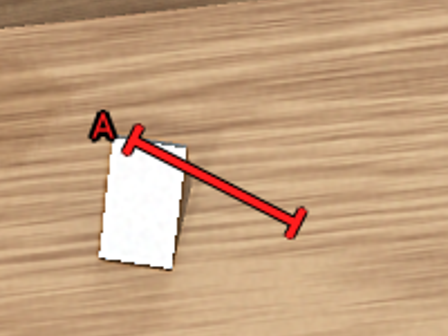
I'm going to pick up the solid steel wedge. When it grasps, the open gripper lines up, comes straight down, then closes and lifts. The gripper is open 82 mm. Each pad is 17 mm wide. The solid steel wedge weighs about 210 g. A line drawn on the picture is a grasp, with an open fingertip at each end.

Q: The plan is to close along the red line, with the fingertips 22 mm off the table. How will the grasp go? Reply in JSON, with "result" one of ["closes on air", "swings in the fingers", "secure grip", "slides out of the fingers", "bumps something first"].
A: {"result": "bumps something first"}
